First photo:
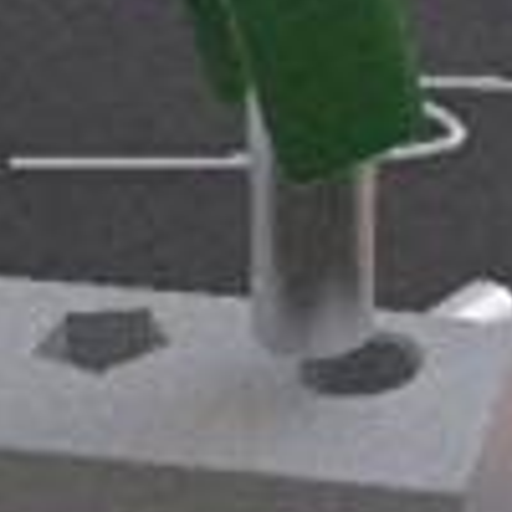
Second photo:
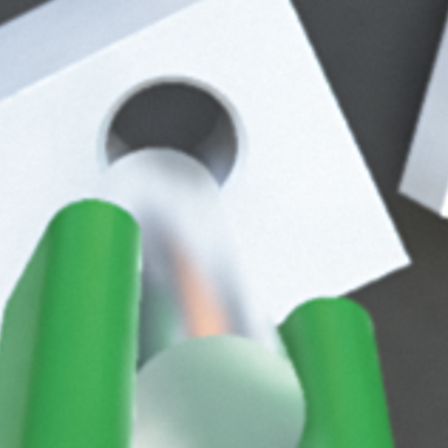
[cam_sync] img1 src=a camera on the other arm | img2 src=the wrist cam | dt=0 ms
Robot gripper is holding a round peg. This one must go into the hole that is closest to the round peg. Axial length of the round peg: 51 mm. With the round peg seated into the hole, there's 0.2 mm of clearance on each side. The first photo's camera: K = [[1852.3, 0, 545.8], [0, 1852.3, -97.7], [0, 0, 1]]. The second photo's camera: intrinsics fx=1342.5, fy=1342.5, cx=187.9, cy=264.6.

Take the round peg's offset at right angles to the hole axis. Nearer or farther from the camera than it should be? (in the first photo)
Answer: nearer
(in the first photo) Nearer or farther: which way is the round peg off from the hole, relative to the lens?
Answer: Nearer
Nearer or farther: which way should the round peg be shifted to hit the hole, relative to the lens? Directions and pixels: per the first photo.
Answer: Farther
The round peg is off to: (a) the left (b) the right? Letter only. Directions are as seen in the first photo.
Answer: a
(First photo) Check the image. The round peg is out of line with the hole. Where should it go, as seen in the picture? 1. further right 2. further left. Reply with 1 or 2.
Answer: 1
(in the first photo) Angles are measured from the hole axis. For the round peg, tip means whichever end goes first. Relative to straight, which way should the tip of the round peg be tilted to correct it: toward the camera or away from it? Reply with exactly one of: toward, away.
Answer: toward
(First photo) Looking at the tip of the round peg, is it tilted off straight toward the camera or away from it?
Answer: Away
